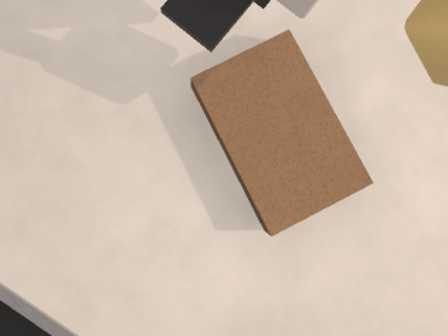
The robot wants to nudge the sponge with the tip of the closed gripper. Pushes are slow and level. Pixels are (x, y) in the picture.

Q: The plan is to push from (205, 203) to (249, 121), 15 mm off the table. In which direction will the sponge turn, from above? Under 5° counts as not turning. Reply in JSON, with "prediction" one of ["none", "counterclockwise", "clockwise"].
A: {"prediction": "clockwise"}
